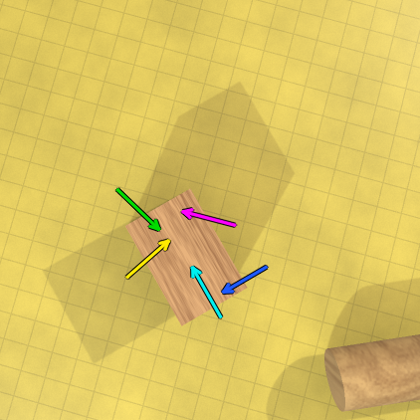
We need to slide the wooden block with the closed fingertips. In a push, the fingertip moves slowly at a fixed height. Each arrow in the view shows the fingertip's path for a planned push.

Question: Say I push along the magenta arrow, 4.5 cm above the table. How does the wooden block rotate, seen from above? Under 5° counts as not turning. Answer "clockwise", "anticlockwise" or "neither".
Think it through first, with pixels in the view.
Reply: The push goes from (234, 225) to (183, 211).
In the view, it goes mostly left.
The center of mass is at (184, 253).
The push's line passes above the center of mass.
Pushing left, above the center of mass, turns it counterclockwise.
Answer: anticlockwise
